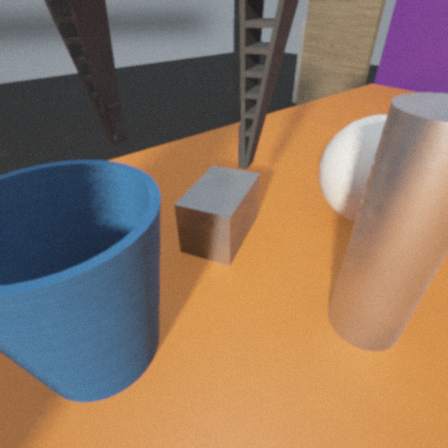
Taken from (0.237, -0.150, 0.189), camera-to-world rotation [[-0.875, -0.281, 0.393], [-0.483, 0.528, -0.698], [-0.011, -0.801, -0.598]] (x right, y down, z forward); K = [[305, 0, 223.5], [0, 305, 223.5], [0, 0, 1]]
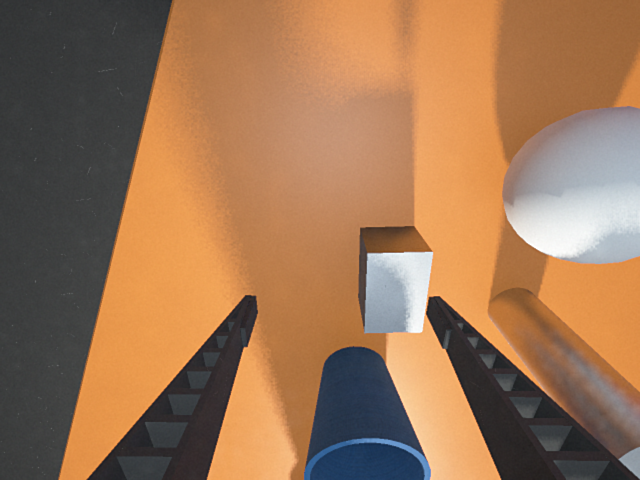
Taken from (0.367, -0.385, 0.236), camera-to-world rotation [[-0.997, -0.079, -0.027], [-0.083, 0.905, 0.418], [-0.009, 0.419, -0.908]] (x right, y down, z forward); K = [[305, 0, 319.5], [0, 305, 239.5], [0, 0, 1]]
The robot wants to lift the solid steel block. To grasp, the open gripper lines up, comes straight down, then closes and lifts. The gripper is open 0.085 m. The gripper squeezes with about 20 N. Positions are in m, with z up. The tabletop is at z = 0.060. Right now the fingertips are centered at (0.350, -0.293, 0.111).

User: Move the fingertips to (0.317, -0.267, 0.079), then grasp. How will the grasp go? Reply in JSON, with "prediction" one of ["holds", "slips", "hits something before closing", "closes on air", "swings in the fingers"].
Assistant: {"prediction": "holds"}

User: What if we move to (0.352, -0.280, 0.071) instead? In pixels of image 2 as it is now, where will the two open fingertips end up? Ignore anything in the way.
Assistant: (266, 282) and (399, 282)

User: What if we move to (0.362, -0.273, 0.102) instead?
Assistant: (239, 322) and (392, 323)

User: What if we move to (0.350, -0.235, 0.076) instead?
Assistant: (267, 341) and (391, 342)

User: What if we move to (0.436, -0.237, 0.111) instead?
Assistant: (106, 372) and (254, 373)

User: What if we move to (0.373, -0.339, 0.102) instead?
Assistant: (211, 208) and (394, 208)

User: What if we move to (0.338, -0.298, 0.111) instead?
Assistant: (280, 298) and (452, 298)

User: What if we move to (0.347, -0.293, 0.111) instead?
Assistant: (262, 304) and (431, 305)

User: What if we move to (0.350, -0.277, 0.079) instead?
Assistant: (267, 292) and (404, 293)
